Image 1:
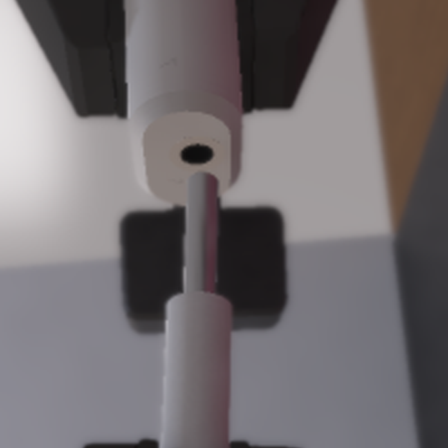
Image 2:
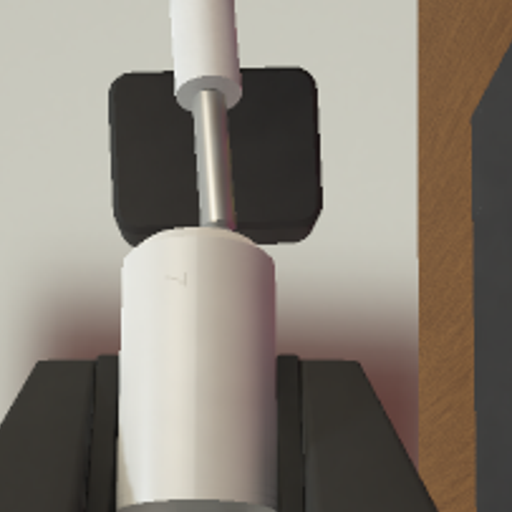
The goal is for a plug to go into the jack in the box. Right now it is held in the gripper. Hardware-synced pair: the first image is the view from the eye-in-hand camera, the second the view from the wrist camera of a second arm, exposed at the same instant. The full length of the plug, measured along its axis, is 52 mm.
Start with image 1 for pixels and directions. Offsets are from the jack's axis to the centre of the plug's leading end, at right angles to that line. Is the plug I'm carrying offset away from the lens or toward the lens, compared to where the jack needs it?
It's offset toward the lens.
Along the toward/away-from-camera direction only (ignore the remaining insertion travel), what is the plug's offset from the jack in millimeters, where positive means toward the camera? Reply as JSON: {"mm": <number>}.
{"mm": 7}
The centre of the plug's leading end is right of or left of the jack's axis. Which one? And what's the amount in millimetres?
right, 1 mm
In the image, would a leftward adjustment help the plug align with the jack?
Yes
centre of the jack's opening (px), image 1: (196, 154)
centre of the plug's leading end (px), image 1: (203, 178)
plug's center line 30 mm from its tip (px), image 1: (196, 400)
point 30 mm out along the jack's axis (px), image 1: (207, 361)
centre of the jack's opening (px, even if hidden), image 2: (213, 277)
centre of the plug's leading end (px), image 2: (219, 232)
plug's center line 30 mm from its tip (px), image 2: (202, 9)
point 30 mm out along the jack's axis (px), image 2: (214, 29)
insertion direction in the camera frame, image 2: [0.00, 0.97, -0.26]
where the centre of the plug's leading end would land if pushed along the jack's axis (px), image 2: (218, 300)
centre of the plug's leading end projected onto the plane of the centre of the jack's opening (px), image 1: (200, 121)
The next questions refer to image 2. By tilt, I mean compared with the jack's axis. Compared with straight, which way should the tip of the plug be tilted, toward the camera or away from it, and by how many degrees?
Away from the camera, 1.5°
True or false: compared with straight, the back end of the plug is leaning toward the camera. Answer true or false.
false
